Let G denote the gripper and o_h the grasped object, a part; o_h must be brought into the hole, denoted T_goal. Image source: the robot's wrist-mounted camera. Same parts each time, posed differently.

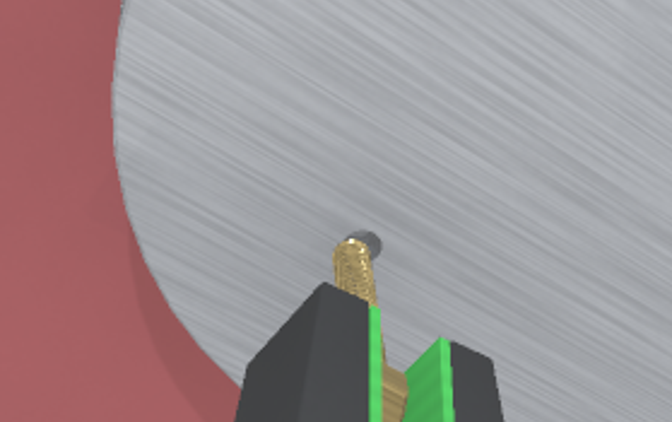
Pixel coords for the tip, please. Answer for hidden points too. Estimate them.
(351, 254)
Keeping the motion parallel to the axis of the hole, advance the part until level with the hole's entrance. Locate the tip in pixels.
(350, 253)
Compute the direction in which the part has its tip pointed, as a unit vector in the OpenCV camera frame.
[-0.08, -0.52, 0.85]

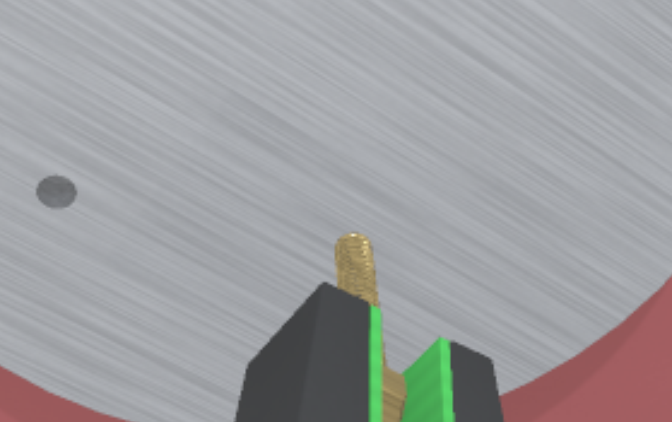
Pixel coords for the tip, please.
(353, 247)
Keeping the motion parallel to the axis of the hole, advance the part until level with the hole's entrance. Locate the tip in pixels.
(345, 200)
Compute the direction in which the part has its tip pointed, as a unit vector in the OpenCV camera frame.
[-0.07, -0.56, 0.83]

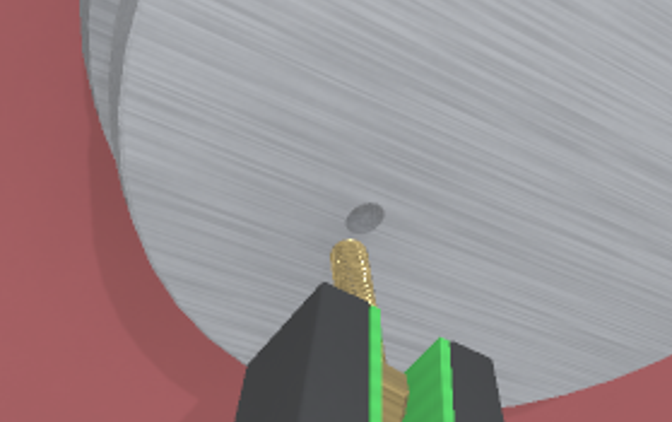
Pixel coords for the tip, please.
(348, 253)
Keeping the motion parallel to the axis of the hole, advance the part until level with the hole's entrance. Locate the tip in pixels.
(344, 245)
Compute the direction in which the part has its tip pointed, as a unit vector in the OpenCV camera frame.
[-0.10, -0.52, 0.85]

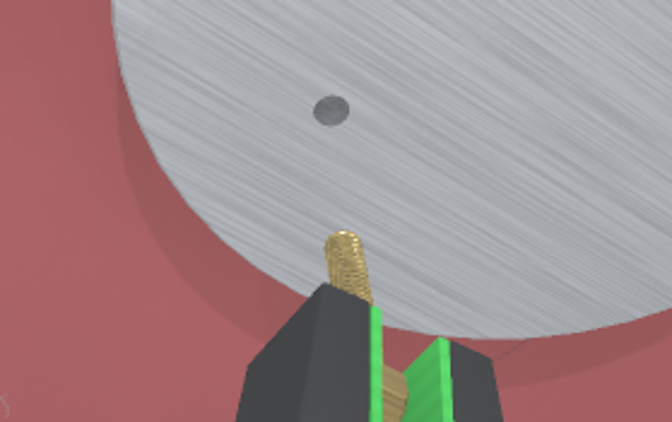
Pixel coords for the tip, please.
(342, 244)
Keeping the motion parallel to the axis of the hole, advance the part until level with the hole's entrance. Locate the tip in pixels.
(321, 121)
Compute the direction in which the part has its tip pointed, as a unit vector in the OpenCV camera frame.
[-0.12, -0.57, 0.81]

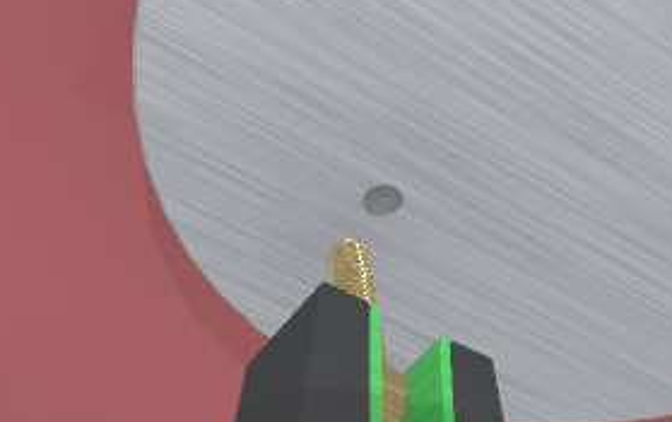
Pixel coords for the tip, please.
(348, 253)
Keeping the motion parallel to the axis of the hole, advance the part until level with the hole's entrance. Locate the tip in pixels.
(346, 240)
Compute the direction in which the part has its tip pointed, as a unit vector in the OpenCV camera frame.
[-0.10, -0.52, 0.85]

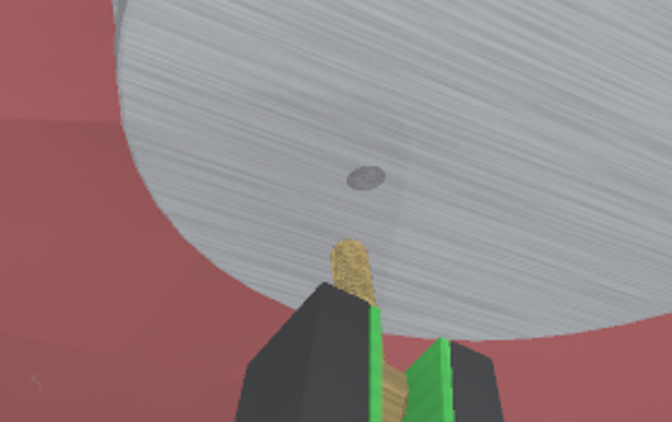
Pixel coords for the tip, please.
(348, 253)
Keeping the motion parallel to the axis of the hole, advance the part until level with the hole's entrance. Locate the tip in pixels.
(336, 190)
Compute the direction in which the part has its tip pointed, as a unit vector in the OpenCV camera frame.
[-0.10, -0.52, 0.85]

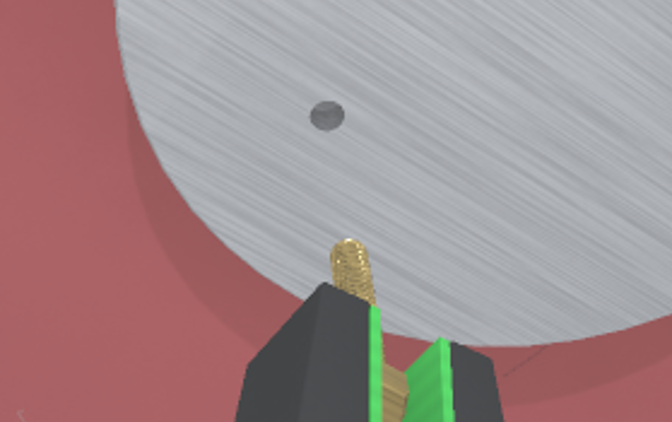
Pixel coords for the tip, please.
(348, 253)
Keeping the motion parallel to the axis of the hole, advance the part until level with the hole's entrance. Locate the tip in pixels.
(327, 115)
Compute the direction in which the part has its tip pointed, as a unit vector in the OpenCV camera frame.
[-0.10, -0.52, 0.85]

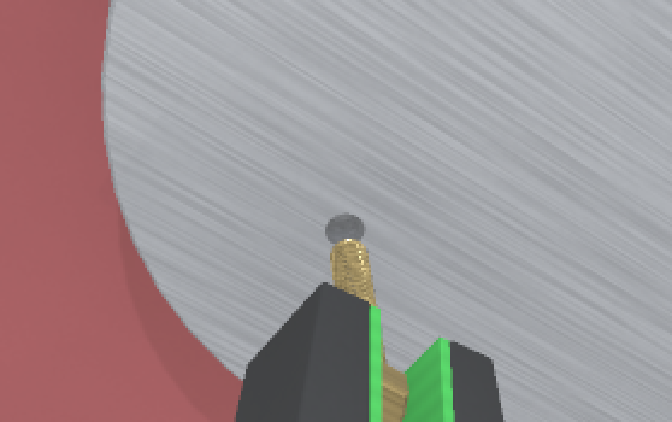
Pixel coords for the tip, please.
(348, 253)
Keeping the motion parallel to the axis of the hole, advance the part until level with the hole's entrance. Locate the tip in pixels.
(345, 230)
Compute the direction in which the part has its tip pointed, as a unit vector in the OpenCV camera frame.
[-0.10, -0.52, 0.85]
